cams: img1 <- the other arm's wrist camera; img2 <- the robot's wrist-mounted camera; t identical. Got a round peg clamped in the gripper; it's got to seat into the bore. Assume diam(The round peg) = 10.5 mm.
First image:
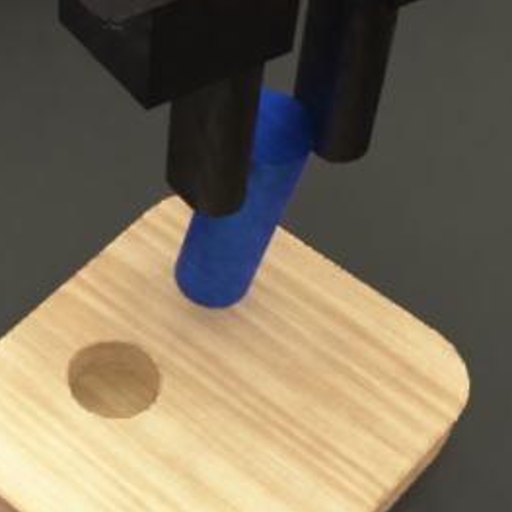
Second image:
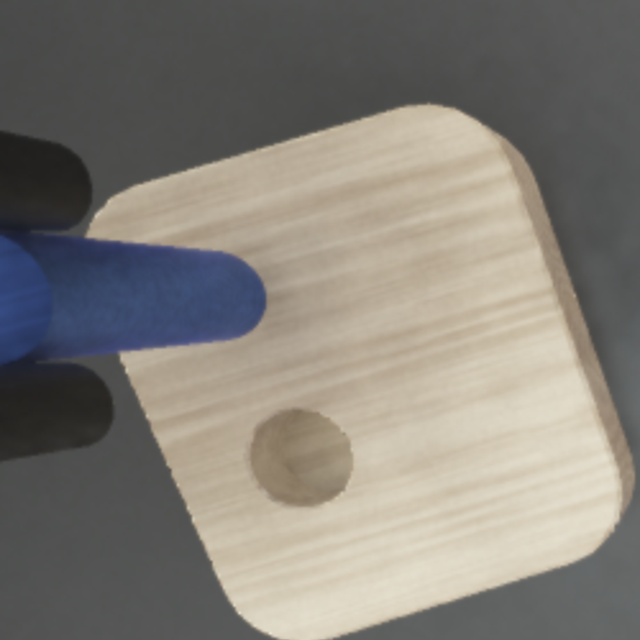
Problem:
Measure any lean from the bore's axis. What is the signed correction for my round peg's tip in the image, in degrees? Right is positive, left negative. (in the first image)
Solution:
5°
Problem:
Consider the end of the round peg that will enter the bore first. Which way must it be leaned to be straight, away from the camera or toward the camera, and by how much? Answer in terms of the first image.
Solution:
Toward the camera, 6°
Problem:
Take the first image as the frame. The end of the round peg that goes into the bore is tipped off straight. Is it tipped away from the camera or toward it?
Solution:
away
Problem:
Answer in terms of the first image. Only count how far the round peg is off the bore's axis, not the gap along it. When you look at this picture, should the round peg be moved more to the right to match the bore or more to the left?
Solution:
left
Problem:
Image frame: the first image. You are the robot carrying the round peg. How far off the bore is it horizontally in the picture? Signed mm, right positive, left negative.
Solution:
+10.2 mm
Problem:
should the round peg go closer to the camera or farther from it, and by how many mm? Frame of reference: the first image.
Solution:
closer to the camera, 18.2 mm
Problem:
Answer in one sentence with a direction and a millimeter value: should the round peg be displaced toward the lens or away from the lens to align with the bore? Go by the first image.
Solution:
It should be displaced 18.2 mm toward the lens.
